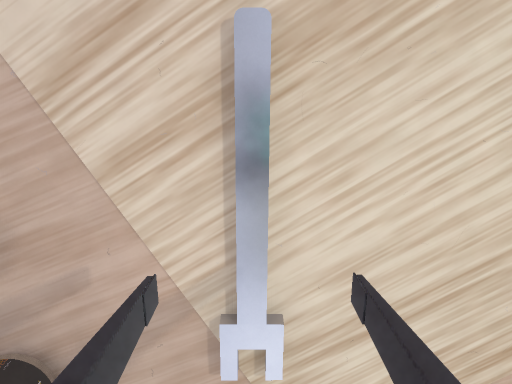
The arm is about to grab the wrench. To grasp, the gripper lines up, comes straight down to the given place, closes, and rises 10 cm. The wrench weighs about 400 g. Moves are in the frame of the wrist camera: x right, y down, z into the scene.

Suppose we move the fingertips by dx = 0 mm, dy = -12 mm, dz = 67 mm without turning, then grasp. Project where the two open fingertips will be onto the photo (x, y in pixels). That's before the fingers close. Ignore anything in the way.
(192, 234) and (318, 234)

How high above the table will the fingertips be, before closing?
8 mm

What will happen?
It's held firmly, and lifts cleanly.
